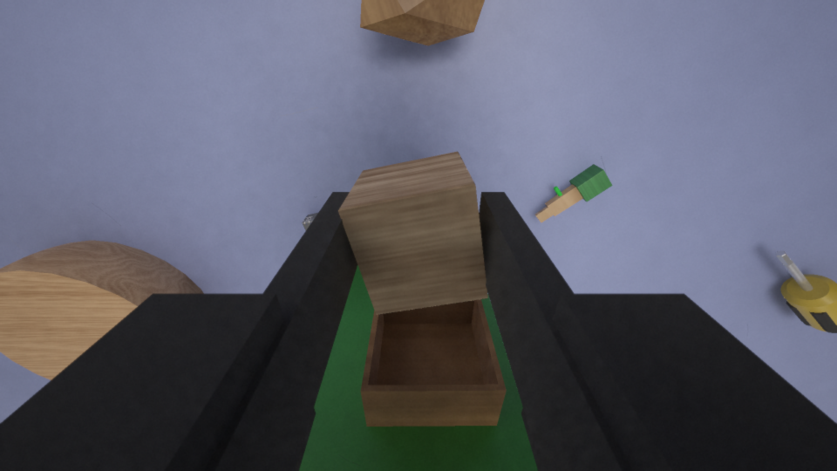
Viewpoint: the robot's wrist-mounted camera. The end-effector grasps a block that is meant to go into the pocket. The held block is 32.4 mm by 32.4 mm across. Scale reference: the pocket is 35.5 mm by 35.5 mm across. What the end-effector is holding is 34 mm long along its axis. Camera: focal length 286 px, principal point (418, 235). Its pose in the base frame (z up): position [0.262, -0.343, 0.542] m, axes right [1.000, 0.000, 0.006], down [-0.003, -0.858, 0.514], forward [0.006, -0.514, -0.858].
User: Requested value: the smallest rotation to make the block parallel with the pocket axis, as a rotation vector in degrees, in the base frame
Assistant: [2, 0, -11]

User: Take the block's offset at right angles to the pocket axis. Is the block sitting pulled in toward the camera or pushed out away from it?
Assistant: Pushed out away from the camera, 12.1 mm.

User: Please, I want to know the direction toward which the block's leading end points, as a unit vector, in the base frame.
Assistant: [0.20, -0.98, 0.04]

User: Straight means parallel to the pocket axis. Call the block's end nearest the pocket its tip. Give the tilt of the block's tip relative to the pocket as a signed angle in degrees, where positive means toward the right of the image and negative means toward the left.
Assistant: +11°

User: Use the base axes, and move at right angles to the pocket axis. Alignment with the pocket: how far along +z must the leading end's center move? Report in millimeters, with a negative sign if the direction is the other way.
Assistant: 12.1

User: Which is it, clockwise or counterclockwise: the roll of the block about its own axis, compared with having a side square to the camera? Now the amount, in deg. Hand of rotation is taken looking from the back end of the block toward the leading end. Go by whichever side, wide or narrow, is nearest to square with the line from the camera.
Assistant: Clockwise, 6°

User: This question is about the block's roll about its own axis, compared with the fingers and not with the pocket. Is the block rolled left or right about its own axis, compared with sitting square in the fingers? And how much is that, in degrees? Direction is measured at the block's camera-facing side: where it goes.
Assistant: 0°

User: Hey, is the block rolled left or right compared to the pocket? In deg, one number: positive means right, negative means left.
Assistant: 0

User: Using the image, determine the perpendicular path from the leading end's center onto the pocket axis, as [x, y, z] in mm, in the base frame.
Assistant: [0.1, 0.0, 12.1]
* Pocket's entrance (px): (430, 332)
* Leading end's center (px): (429, 273)
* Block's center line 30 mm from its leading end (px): (410, 190)
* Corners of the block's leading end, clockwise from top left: (387, 255), (470, 241), (488, 299), (376, 315)
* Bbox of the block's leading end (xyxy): [376, 241, 488, 315]
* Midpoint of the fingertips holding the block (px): (418, 221)
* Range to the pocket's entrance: 9.8 cm
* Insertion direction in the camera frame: [0.00, 0.86, 0.51]
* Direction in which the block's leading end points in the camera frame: [0.20, 0.86, 0.47]
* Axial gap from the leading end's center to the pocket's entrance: 14.5 mm
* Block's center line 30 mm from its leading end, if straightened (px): (431, 189)
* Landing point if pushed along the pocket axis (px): (428, 305)
